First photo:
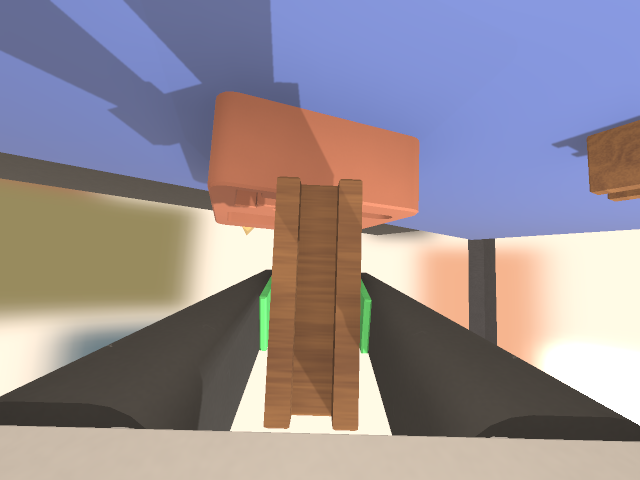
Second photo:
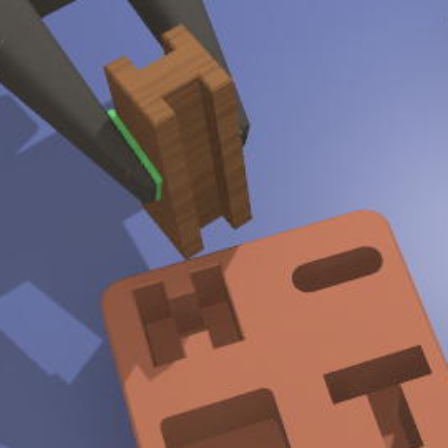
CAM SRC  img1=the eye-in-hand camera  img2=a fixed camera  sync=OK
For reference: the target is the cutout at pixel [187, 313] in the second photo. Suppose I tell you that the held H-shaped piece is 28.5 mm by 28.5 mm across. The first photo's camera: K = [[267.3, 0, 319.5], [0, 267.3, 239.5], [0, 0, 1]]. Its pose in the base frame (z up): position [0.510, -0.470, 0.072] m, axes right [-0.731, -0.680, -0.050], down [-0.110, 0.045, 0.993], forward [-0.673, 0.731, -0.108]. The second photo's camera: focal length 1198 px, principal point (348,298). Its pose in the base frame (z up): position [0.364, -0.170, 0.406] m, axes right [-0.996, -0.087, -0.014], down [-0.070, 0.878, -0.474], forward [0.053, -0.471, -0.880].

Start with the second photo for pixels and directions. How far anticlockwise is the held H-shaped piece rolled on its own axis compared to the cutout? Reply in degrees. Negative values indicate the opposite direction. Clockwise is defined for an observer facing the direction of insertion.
19
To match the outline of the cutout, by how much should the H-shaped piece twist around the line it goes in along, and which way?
Clockwise, 19°.
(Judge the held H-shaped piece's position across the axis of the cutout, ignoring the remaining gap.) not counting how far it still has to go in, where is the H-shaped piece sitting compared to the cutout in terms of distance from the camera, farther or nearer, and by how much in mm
farther, 37.9 mm
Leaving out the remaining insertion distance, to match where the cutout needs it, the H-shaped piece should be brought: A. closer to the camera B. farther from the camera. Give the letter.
A
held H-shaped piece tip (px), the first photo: (319,189)
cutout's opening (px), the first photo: (268,202)
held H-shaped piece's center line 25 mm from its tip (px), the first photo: (317,254)
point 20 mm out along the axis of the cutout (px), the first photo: (266,242)
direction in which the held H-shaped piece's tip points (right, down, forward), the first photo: [0.04, -0.99, 0.11]
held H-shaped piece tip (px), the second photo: (197,214)
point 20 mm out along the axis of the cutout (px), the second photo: (179,285)
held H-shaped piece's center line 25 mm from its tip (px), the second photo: (189,174)
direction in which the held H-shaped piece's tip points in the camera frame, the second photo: [0.00, 0.48, 0.87]
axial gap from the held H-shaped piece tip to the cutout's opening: 1.3 mm
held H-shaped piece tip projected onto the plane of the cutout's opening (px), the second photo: (197,216)
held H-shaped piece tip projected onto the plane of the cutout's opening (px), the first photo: (319,186)
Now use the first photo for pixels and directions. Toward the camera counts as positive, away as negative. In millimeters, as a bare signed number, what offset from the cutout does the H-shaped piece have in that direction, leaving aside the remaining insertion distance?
33.5
